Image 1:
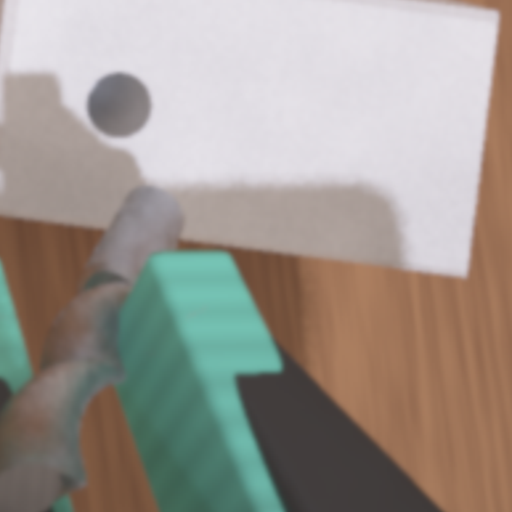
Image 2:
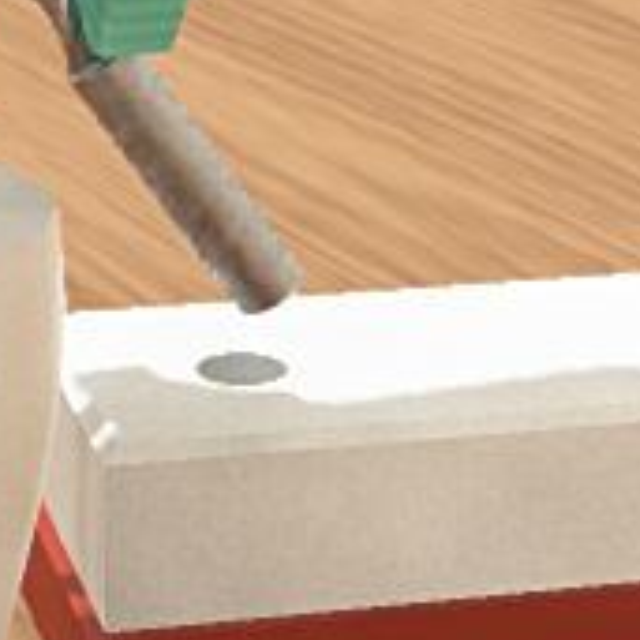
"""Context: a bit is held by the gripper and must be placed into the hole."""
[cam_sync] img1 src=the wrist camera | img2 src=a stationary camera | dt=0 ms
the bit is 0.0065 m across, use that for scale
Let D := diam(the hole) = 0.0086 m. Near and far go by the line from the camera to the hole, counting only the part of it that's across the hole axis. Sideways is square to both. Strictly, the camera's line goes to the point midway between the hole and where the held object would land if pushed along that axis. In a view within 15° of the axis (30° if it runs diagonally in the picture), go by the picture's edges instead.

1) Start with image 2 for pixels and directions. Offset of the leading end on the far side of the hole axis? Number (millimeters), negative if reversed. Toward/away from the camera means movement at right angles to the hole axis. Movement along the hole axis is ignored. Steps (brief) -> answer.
Image 2: leading end at (273, 295), hole at (241, 368)
Image 1: leading end at (154, 212), hole at (119, 105)
Let g be the gap along the axis, d the offset away from image 2's camera, and s the offset to the right in image 2
s ≈ 2.8 mm
In image 2 it looks 6.4 mm out along the axis: 0.93 g + 0.36 d = 6.4
In image 1 it looks 8.0 mm across the axis (down is positive): -0.97 d - 0.23 s = 8.0
Solving: g = 10.3 mm, d = -8.9 mm
Answer: -8.9
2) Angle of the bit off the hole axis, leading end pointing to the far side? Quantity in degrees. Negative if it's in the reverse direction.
+10
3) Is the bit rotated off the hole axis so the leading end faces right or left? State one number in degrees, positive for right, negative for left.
+33
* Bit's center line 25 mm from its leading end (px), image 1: (117, 289)
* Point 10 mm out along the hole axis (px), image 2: (242, 264)
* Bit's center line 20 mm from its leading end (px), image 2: (146, 120)
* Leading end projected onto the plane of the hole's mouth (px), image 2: (272, 405)
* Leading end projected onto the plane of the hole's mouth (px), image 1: (114, 177)
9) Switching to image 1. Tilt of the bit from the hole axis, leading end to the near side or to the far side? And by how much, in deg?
30° to the far side
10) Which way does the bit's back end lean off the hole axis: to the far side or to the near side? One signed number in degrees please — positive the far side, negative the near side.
-30
